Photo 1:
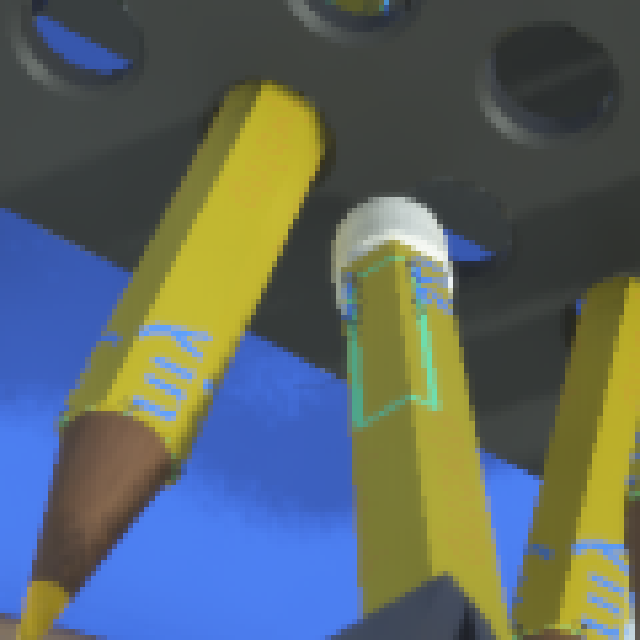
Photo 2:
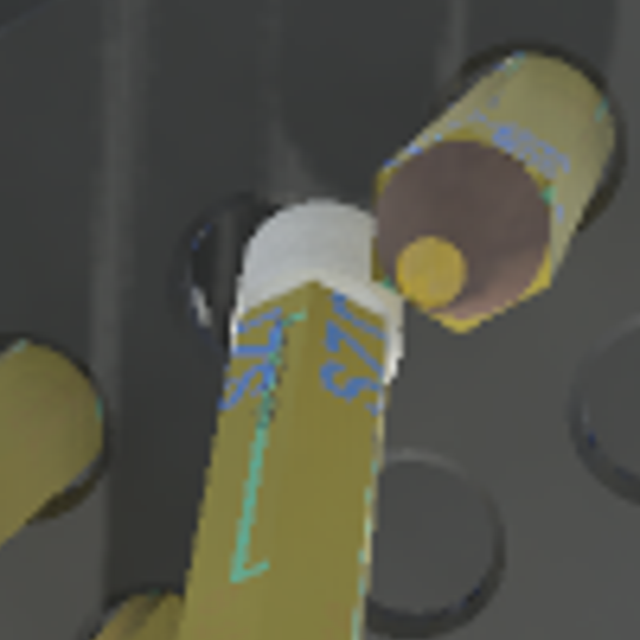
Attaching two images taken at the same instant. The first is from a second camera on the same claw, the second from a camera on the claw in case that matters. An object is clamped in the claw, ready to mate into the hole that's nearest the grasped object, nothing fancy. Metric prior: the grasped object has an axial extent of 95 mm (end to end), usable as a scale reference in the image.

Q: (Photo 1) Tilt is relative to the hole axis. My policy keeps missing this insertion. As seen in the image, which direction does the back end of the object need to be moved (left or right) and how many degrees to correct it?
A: Left, 10 degrees

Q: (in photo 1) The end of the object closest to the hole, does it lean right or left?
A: It leans left.

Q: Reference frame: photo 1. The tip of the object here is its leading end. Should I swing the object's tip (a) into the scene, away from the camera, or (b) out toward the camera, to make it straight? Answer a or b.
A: b

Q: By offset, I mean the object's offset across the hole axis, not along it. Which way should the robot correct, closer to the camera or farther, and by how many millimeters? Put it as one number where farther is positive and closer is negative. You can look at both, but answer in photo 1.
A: +1 mm

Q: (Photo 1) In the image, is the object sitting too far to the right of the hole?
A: No

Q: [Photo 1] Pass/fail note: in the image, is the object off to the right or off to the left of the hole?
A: Off to the left
